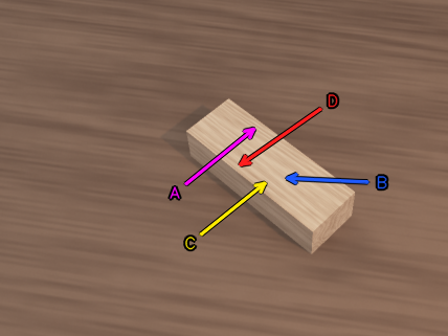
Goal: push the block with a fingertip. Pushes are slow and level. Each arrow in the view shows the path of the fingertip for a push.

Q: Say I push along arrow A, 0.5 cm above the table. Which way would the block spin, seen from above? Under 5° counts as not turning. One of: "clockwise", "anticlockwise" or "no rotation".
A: clockwise

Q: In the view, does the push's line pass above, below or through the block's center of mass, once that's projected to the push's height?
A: Above it

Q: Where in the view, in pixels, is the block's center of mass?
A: [268, 172]

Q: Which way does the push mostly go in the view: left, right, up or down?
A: right

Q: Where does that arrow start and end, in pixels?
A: From [186, 183] to [253, 129]
